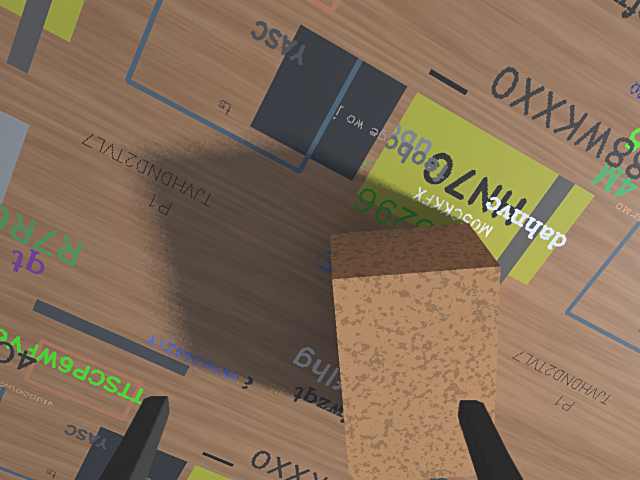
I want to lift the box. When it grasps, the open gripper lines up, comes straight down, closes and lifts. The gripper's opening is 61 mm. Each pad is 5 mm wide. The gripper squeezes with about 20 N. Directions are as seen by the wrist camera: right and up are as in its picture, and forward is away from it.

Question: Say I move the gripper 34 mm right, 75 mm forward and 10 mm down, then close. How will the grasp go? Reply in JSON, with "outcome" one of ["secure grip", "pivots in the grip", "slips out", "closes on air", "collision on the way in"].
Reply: {"outcome": "secure grip"}

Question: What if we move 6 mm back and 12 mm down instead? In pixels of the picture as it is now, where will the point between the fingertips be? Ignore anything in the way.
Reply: (313, 474)

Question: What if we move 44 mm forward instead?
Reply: (315, 360)

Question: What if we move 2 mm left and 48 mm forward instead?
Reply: (308, 358)

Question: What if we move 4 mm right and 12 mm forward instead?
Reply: (331, 390)
